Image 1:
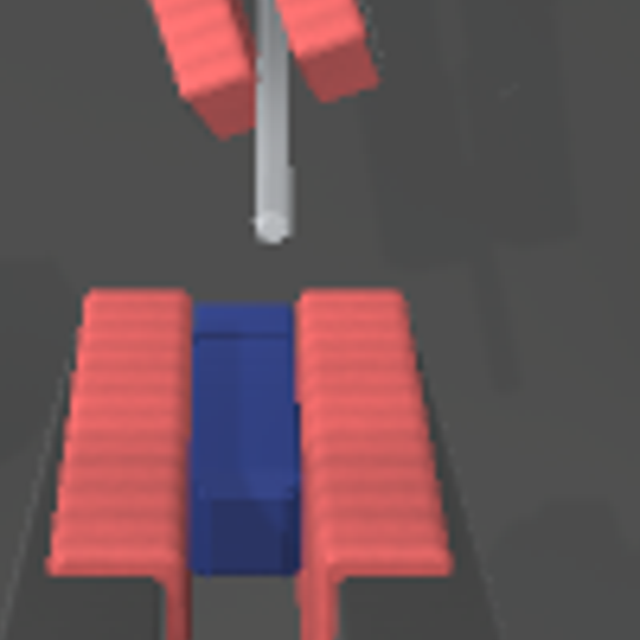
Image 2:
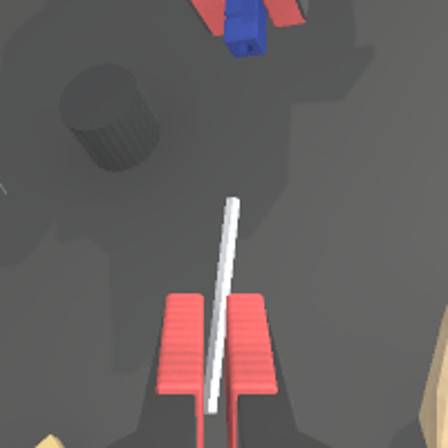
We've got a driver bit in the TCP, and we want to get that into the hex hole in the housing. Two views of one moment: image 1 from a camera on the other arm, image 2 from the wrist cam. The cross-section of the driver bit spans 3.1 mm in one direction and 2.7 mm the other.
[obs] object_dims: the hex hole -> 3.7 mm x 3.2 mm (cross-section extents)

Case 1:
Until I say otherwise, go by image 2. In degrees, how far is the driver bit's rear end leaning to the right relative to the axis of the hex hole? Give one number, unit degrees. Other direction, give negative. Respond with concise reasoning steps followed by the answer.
Tip at [233, 199]
30 mm back along its center line: [216, 347]
If it were straight, that would be at [227, 351]
The difference has a component of 11.3 px to the left
At about 5.33 px/mm, that's 11.3 / 5.33 = 2.1 mm
Its rear end leans asin(2.1 / 30) = 4° that way, so its tip points to the right
=> -4
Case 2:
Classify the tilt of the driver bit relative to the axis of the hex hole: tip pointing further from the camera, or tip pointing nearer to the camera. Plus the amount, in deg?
further, 8°
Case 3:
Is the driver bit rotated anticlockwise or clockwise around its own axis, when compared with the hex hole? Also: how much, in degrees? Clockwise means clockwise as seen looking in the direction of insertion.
Can't tell exactly from this view: somewhere between 39° clockwise and 0°. I'd look again from closer, or from another side.
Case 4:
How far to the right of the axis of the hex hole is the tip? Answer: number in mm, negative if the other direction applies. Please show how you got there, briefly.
Tip at [233, 199], hex hole at [244, 48]
Gap along the axis ≈ 29.6 mm
Pushed straight in, it lands at [238, 60]
Its miss has a component of 6.0 px to the left
Scale that way ≈ 4.97 px/mm
Offset = 6.0 / 4.97 = 1.2 mm
=> -1.2
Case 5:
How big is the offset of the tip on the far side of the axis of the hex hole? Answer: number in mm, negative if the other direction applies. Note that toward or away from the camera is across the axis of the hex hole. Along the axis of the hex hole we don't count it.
5.0
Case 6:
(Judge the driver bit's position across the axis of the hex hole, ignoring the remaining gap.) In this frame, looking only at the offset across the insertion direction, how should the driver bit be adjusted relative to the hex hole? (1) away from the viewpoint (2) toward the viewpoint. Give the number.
2
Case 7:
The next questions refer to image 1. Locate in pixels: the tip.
[272, 229]
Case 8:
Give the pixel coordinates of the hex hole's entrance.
[243, 348]
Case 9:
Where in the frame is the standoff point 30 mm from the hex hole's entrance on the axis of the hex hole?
[240, 180]
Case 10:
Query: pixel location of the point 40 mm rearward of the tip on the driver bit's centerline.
[273, 8]
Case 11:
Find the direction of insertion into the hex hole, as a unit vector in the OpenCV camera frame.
[0.00, 0.42, -0.91]
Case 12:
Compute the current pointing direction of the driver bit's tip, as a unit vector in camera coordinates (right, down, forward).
[-0.02, 0.56, -0.83]
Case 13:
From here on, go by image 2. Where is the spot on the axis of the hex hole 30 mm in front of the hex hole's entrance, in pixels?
[239, 194]
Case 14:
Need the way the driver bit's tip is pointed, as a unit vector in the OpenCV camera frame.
[0.11, -0.94, 0.31]
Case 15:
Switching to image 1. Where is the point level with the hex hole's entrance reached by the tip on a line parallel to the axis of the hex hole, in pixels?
[280, 402]
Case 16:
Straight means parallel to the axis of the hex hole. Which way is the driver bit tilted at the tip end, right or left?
Left
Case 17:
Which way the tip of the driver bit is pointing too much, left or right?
It points too much to the left.
